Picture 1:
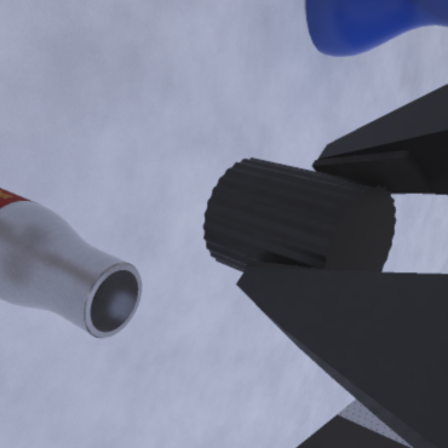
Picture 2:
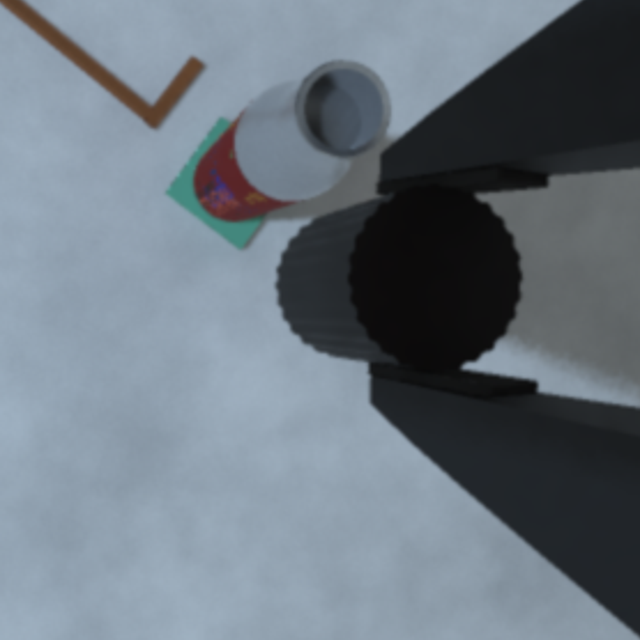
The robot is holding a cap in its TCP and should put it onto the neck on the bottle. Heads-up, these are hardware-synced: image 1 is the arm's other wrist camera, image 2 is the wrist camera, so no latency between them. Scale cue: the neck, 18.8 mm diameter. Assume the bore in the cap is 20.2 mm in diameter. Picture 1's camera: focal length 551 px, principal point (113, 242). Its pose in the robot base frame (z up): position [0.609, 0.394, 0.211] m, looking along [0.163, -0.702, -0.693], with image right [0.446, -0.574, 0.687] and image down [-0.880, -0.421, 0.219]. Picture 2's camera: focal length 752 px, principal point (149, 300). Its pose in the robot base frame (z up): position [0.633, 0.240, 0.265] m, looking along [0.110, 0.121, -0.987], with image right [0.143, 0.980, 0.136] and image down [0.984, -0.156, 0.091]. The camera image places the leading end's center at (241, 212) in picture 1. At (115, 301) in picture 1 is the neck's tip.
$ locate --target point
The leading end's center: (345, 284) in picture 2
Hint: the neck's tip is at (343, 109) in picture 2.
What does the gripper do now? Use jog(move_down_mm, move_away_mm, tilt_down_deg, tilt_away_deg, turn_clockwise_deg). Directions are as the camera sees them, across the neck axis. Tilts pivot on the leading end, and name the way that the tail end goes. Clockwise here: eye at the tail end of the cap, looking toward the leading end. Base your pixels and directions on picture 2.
jog(-30.6, 13.4, 1, -6, 0)
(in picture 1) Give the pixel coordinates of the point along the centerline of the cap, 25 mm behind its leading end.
(339, 243)
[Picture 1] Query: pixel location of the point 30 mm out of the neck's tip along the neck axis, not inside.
(222, 358)
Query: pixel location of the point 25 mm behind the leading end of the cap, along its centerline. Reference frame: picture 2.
(419, 279)
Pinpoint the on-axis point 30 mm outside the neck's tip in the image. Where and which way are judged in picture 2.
(408, 66)
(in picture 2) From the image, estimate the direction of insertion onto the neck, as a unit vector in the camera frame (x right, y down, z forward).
[-0.07, -0.04, 1.00]
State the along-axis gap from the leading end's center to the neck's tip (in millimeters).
13.1 mm
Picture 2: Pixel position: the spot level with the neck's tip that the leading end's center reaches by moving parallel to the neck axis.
(323, 283)
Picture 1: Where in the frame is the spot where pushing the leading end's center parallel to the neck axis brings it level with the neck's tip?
(196, 198)
